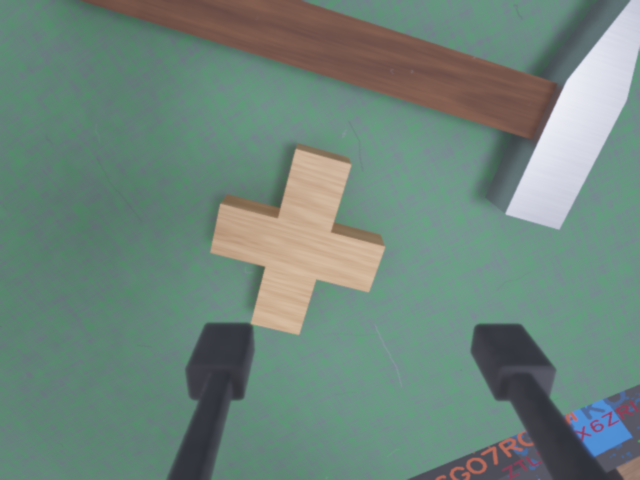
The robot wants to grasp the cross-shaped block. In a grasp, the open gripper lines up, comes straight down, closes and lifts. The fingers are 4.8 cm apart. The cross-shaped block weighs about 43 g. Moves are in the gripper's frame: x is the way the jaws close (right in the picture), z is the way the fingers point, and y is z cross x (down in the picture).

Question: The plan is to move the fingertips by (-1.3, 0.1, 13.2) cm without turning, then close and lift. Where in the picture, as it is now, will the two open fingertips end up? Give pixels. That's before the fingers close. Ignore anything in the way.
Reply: (264, 187) and (360, 187)

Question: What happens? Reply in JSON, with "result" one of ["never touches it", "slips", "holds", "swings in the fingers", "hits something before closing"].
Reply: {"result": "holds"}
